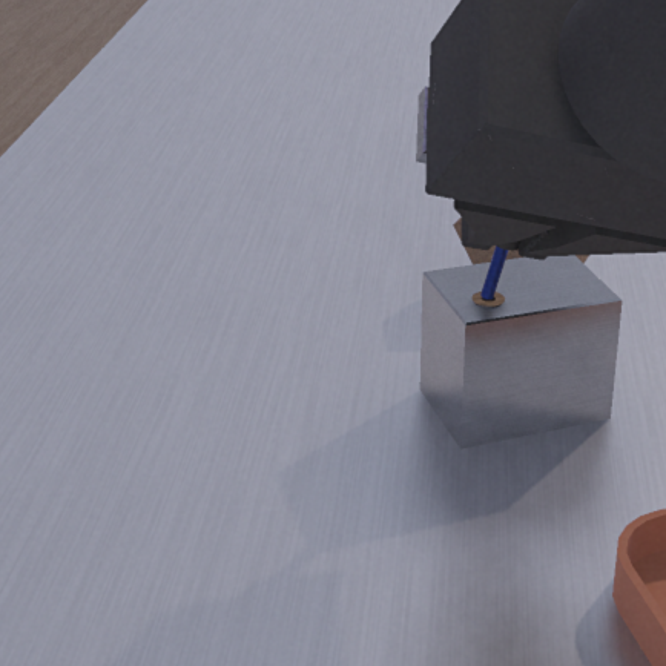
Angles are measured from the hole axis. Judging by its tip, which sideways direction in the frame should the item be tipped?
Right

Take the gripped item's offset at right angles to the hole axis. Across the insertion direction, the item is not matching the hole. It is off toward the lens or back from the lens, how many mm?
Toward the lens, 3.2 mm.

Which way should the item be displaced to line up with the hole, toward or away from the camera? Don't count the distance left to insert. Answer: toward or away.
away

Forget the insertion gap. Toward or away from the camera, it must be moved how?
Away from the camera
